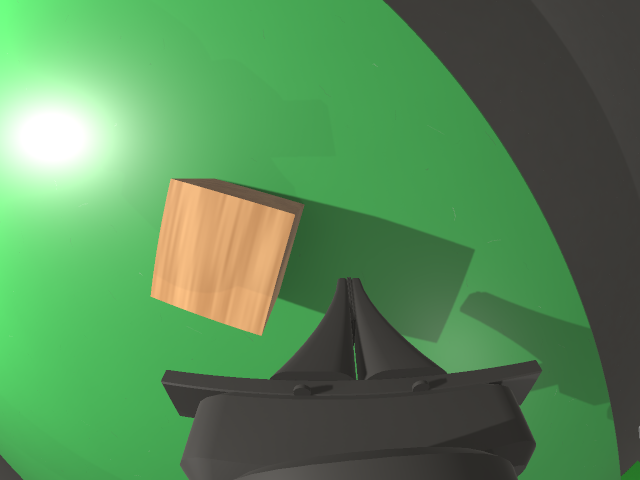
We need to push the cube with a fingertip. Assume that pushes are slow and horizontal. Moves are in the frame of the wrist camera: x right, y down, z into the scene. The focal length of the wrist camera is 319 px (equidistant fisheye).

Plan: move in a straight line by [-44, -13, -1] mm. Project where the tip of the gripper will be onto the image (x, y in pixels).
[254, 262]

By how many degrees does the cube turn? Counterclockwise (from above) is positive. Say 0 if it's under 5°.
0
